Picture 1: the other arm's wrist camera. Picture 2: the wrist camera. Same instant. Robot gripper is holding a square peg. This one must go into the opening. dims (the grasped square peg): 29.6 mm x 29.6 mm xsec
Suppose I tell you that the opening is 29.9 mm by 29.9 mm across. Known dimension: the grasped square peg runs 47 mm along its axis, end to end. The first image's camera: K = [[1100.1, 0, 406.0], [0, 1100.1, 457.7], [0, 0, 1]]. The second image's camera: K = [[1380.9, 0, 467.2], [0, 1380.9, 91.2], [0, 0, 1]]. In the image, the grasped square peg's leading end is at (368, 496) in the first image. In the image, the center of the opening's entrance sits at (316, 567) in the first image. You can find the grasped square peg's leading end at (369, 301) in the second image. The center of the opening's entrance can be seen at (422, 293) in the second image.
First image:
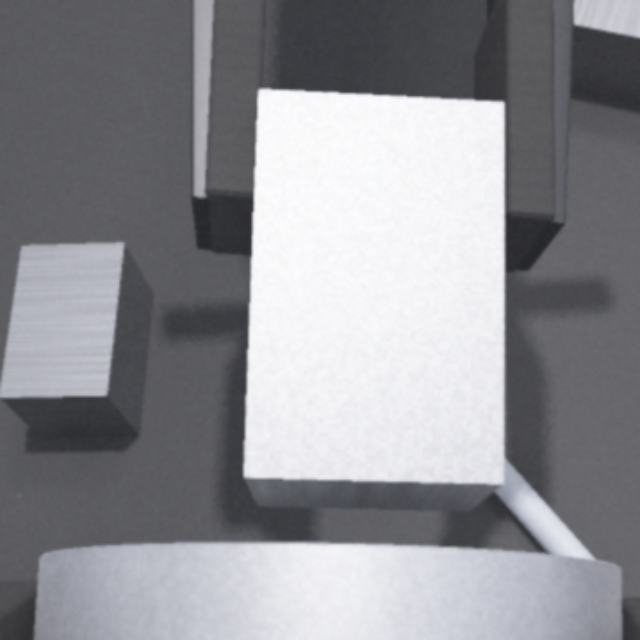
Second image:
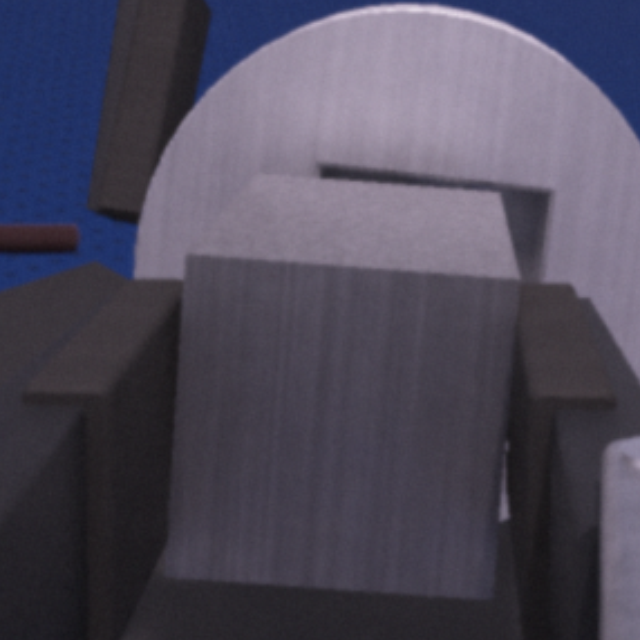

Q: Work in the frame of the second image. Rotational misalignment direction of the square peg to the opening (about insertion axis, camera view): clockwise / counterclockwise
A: counterclockwise
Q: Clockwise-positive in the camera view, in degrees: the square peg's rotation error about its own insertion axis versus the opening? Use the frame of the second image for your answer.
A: -2°
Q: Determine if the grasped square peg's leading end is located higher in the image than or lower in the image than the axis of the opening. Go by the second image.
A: Higher
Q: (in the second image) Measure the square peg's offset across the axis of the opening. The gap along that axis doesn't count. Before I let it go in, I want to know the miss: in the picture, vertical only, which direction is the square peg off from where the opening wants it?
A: Up
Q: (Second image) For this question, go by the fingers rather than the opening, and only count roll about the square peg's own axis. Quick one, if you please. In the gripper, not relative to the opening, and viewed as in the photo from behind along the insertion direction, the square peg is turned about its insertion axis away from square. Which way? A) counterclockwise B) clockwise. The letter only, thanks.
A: B
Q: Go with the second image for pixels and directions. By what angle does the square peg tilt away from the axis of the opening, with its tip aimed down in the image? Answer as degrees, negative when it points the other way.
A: 0
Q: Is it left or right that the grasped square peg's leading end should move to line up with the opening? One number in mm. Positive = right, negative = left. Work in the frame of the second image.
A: 6.3
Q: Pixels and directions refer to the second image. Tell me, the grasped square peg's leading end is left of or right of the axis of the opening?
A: Left
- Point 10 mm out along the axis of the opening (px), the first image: (318, 488)
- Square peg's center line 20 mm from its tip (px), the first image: (372, 343)
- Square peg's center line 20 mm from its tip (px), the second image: (359, 346)
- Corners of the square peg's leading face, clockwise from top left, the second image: (257, 173), (499, 192), (479, 427), (241, 409)
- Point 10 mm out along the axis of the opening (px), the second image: (421, 313)
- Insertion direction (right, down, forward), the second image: [-0.02, -0.10, 1.00]
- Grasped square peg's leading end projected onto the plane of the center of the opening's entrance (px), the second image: (373, 284)
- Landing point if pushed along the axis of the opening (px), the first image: (367, 568)
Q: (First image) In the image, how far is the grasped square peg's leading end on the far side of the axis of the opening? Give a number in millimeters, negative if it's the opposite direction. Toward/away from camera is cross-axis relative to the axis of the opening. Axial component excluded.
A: -0.6
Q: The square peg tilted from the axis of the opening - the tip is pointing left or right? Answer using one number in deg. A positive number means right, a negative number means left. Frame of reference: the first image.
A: 0
